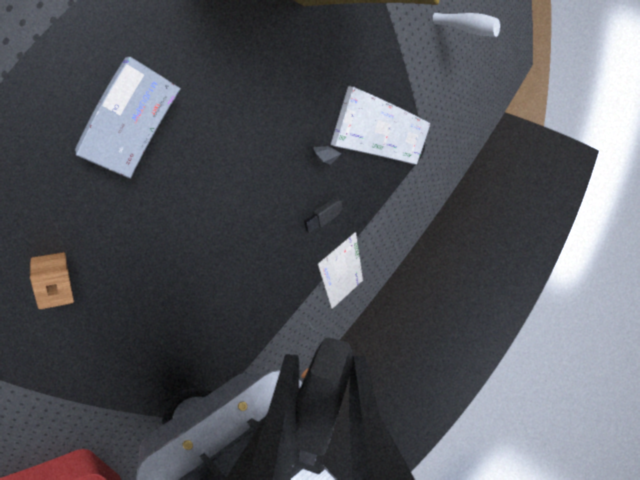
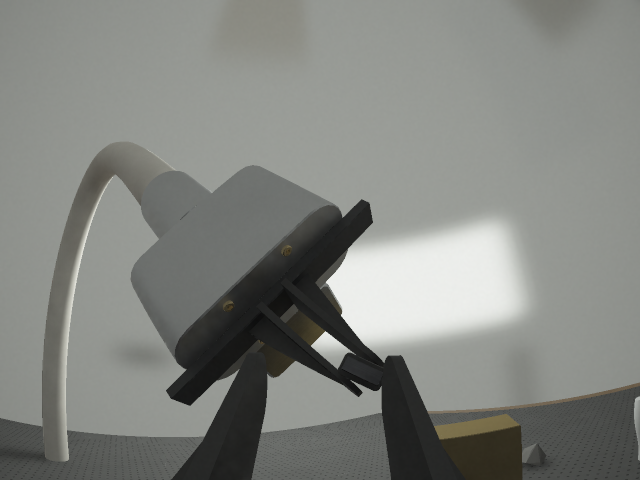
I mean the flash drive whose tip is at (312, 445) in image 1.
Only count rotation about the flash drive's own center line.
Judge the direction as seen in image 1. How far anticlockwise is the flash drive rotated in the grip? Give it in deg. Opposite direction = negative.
-15

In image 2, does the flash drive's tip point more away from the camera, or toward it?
toward
